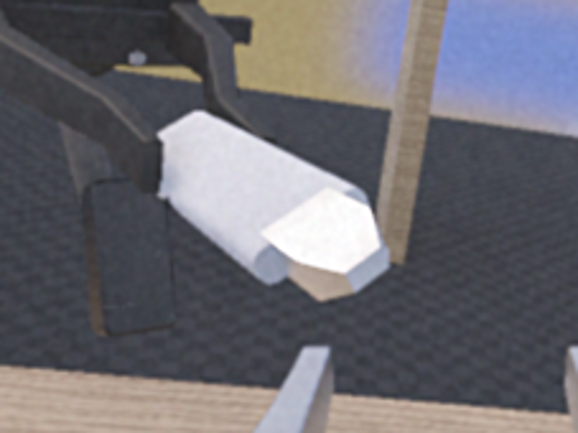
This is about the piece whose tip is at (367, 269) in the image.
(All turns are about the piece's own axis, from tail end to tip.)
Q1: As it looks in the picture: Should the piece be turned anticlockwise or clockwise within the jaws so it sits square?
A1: clockwise
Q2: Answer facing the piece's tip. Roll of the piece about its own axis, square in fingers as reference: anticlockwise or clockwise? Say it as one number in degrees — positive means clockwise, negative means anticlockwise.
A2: -30
